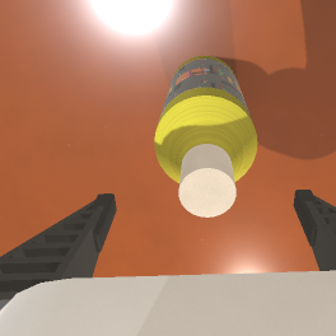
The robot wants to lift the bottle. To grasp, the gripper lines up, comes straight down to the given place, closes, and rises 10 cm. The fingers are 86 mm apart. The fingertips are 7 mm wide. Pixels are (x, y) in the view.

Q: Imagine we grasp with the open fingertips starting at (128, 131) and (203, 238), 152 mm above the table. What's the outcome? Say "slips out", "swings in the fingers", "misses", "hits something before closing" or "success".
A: misses
